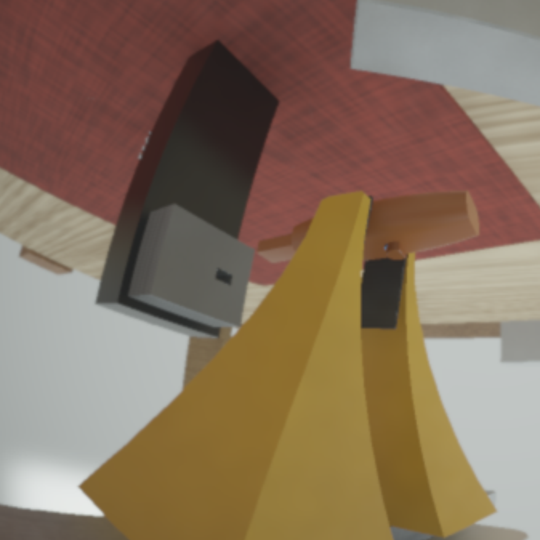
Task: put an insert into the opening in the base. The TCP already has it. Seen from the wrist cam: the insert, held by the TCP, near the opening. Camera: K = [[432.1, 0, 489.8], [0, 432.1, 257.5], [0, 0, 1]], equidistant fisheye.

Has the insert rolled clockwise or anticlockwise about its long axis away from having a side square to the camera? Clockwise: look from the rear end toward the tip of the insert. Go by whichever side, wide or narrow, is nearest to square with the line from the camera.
Clockwise
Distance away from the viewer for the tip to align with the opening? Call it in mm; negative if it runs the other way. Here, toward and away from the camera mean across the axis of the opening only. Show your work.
Tip at [265, 252], opening at [224, 276]
Gap along the axis ≈ 27.7 mm
Pushed straight in, it lands at [191, 262]
Its miss has a component of 31.3 px toward the viewer
Scale that way ≈ 2.97 px/mm
Offset = 31.3 / 2.97 = 10.5 mm
Answer: 10.5
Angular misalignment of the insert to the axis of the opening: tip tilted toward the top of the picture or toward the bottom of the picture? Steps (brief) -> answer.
Tip at [265, 252]
30 mm back along its center line: [397, 226]
If it were straight, that would be at [389, 236]
The difference has a component of 9.3 px toward the top of the picture
At about 5.77 px/mm, that's 9.3 / 5.77 = 1.6 mm
Its rear end leans asin(1.6 / 30) = 3° that way, so its tip points toward the bottom of the picture
Answer: Down
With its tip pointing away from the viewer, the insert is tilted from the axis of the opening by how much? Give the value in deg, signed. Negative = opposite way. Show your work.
If it were straight, the insert would be seen about 45° from end-on
It's seen about 52° from end-on
Its rear end leans 52 - 45 = 7° away from the viewer, so its tip points toward the viewer
Answer: -7
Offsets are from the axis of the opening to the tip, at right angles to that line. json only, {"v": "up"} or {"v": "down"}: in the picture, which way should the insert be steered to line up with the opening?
{"v": "down"}
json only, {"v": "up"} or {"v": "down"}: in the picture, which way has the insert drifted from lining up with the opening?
{"v": "up"}
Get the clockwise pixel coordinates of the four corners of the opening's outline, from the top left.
[217, 267], [233, 275], [230, 285], [215, 278]
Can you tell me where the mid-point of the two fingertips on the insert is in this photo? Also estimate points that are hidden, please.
[371, 217]
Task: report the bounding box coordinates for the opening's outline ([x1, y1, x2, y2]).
[215, 267, 233, 285]
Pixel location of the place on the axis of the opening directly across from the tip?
[299, 269]
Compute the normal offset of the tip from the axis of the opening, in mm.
11.4
